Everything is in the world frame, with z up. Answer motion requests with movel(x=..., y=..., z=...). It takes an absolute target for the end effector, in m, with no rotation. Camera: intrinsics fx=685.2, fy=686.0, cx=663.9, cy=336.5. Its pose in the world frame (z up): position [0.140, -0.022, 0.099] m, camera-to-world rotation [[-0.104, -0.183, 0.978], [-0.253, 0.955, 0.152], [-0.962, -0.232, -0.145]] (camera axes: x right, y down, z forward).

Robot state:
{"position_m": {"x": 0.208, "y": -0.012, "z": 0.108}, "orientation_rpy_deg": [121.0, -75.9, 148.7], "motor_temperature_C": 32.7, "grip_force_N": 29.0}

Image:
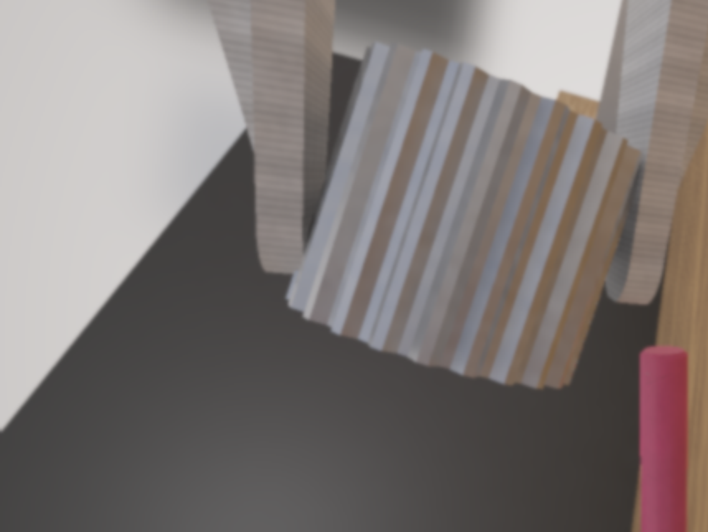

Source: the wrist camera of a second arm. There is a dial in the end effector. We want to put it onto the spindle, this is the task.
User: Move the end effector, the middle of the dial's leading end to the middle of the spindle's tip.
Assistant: movel(x=0.223, y=-0.013, z=0.084)
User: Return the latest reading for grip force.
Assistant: 29.0 N
